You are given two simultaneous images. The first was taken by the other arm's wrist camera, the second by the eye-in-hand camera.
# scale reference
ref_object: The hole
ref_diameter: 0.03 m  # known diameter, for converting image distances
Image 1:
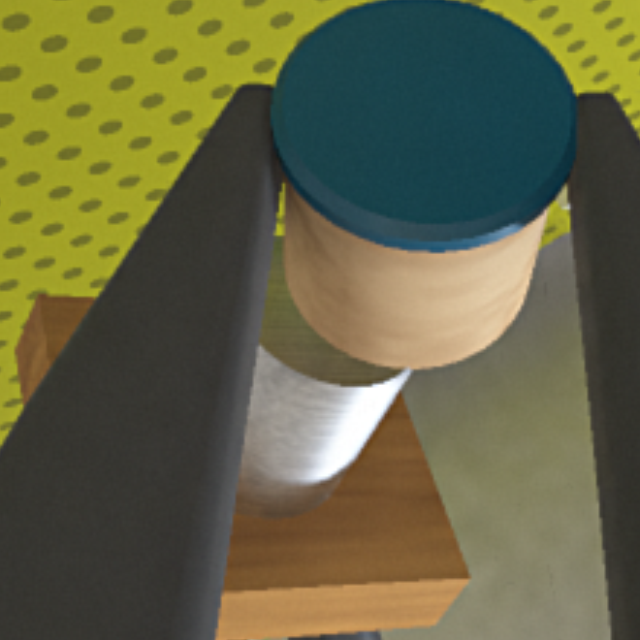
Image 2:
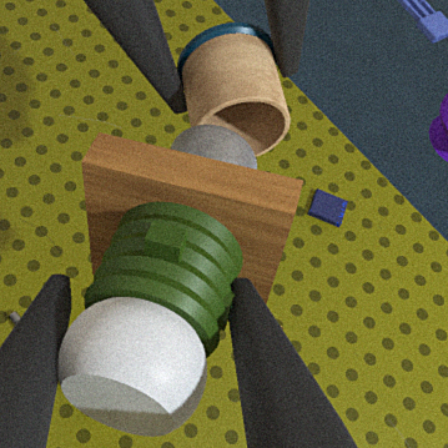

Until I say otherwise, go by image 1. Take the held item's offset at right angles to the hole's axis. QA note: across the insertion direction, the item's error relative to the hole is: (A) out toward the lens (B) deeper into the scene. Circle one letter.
A
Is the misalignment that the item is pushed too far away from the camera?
No
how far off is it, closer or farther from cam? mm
closer, 3 mm
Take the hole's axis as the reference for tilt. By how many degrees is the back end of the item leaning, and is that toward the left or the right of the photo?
20°, toward the left.
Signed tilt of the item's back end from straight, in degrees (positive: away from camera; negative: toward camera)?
-18°
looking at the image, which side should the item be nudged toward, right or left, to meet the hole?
right
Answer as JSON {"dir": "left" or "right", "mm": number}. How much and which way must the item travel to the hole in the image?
{"dir": "right", "mm": 11}
